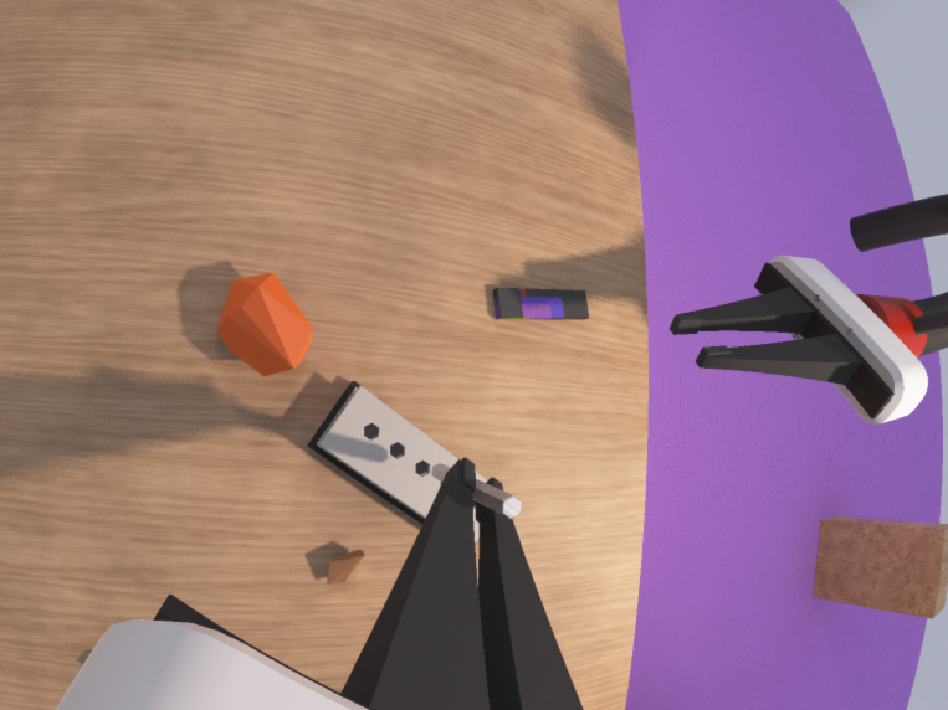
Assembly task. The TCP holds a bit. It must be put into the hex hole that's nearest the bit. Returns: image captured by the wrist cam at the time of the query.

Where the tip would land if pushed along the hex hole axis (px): (423, 469)
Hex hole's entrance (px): (422, 468)
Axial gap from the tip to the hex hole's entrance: 19 mm
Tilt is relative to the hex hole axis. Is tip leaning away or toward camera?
away
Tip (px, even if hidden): (438, 471)
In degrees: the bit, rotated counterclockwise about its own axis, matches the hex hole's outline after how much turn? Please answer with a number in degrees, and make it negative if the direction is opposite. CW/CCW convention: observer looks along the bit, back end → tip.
0
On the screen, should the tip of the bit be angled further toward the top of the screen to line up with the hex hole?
No
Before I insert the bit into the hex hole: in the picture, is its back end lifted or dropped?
Dropped
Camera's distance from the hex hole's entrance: 25.0 cm
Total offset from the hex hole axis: 1 mm
